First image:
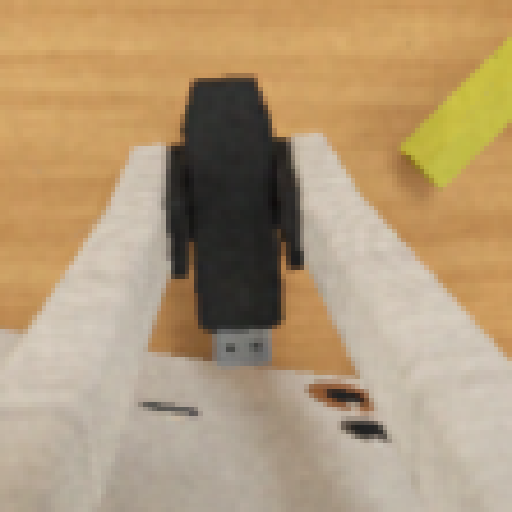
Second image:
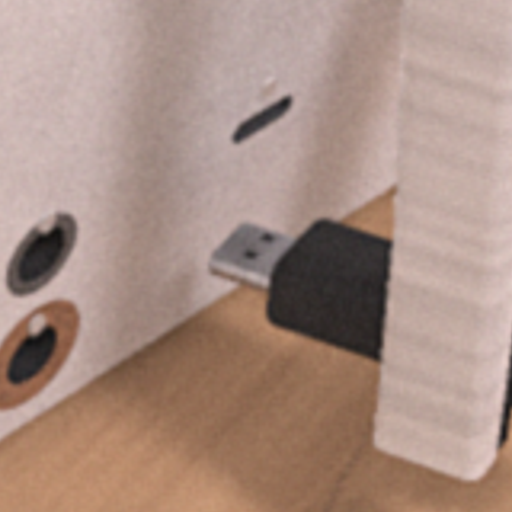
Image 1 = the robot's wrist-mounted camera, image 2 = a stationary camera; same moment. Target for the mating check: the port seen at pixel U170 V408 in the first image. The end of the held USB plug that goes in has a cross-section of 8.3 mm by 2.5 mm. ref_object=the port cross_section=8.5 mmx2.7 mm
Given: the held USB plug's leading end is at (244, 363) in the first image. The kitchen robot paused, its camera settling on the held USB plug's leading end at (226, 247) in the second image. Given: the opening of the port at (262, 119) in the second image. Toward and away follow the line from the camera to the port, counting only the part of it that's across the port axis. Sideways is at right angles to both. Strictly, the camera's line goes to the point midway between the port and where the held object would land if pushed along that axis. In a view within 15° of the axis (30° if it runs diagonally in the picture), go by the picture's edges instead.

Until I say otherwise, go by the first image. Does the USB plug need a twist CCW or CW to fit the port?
It needs an 8.2° twist CCW.
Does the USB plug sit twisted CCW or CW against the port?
It sits twisted 8.2° CW.
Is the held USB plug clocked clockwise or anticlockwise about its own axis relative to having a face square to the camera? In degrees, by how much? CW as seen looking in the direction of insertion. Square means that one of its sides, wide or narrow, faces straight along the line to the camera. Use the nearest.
Unclear from this view: somewhere between 13.0° clockwise and 25.0° anticlockwise. A closer look or another angle would help.
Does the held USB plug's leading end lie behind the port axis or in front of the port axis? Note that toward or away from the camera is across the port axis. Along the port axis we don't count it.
Behind
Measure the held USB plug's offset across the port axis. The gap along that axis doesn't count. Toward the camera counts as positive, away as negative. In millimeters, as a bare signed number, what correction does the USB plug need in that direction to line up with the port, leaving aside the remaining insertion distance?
8
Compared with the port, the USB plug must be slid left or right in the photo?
Left
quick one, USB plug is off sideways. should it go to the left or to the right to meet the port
to the left
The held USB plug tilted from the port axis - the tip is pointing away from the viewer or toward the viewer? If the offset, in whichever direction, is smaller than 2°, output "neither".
Away
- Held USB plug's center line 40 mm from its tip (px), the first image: (224, 99)
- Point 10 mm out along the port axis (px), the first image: (184, 343)
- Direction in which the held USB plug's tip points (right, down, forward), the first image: [0.07, 0.98, 0.19]
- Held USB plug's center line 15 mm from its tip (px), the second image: (370, 295)
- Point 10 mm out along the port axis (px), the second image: (338, 173)
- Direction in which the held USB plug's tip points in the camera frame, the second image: [-0.88, -0.28, 0.37]
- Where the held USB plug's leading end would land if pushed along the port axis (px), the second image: (180, 213)
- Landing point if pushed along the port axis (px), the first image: (235, 401)
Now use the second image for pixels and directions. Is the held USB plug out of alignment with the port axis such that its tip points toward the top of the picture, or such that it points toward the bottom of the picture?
Down
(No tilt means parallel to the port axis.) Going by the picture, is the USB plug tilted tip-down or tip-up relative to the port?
tip-down
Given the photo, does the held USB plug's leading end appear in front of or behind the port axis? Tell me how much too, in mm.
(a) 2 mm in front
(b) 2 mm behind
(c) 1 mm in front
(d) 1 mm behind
a
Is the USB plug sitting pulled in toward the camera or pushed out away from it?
Pulled in toward the camera, 2 mm.
